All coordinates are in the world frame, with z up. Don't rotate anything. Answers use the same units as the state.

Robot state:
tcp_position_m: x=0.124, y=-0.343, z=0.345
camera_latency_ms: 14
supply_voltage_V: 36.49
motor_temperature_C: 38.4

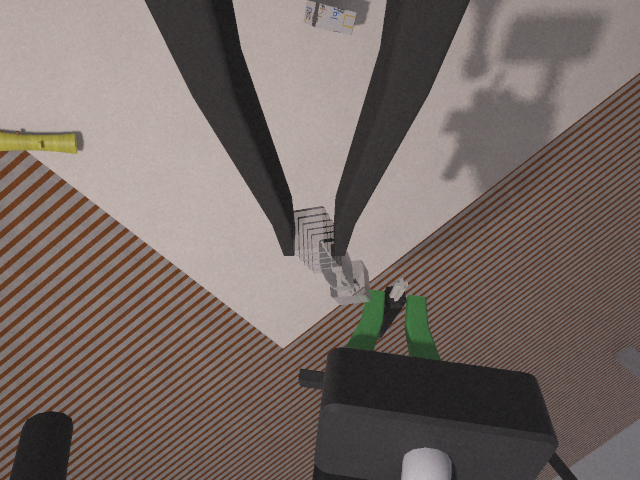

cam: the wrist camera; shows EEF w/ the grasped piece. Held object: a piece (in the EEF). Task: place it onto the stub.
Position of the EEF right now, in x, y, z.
x=0.124, y=-0.343, z=0.345
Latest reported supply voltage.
36.49 V
